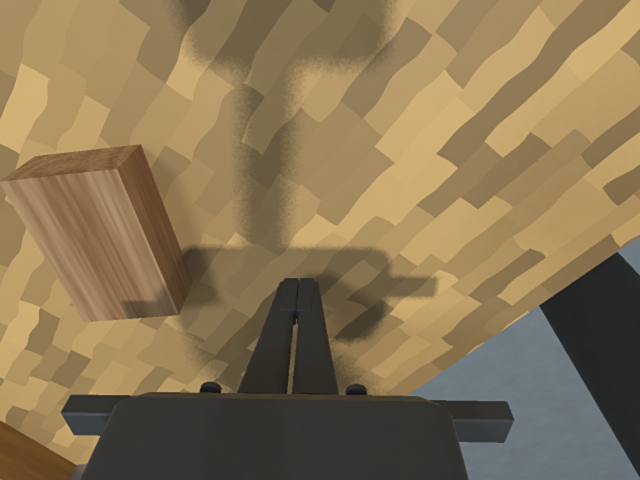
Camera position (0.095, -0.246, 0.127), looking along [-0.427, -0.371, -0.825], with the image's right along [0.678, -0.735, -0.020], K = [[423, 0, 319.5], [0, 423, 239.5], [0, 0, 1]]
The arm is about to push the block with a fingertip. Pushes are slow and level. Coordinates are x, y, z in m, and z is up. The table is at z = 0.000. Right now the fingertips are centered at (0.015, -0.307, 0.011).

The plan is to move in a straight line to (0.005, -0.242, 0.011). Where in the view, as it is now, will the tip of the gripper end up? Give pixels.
(121, 192)

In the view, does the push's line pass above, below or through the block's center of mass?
Above it

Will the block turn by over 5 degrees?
Yes
